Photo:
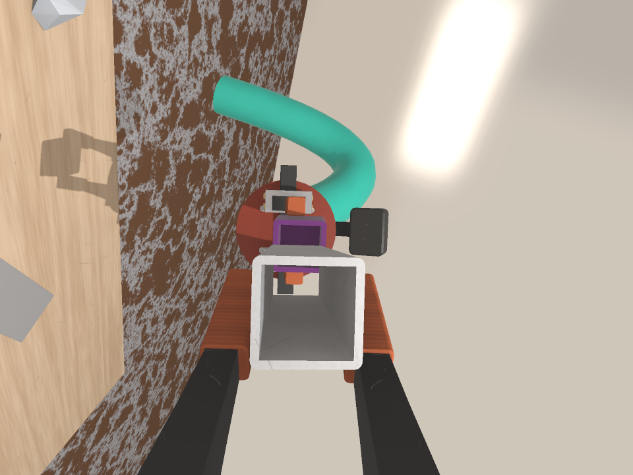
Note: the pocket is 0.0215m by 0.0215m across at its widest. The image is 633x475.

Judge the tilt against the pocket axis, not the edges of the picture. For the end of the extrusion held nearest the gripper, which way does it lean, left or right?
right
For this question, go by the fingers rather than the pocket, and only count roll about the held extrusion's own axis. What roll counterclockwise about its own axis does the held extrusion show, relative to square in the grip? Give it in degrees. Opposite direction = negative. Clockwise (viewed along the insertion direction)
1
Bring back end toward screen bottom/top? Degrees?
Toward screen bottom, 8°
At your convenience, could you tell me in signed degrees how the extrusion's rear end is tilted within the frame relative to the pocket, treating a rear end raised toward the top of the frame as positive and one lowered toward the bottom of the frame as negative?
+8°
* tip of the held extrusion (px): [296, 272]
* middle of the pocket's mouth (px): [299, 246]
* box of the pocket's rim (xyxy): [277, 224, 321, 268]
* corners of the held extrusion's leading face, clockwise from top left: [269, 244], [324, 245], [322, 299], [268, 299]
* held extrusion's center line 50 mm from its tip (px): [301, 291]
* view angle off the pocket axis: 10°
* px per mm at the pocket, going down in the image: 2.0
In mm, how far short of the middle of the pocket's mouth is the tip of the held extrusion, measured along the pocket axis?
Hard to tell when looking along the axis: roughly 39 to 60 mm. A side view would help.
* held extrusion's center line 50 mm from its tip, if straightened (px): [291, 319]
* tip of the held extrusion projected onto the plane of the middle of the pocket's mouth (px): [299, 246]
